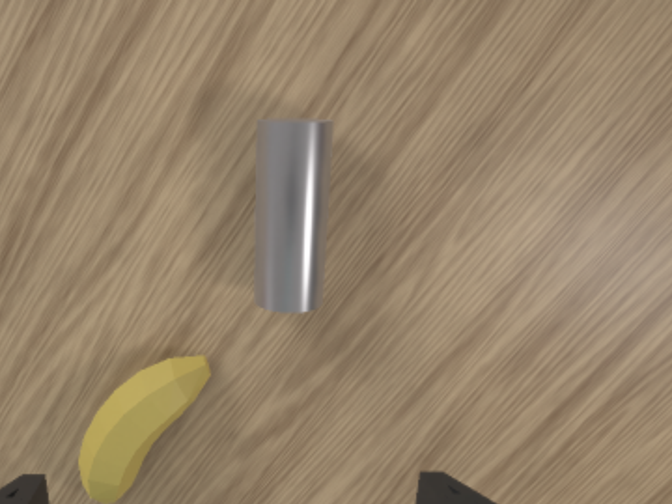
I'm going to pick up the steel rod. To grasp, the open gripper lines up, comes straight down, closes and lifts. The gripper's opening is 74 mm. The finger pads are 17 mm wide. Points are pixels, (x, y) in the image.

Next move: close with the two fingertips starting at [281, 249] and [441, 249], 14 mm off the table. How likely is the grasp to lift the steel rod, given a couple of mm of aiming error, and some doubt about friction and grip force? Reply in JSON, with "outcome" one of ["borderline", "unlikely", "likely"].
{"outcome": "unlikely"}
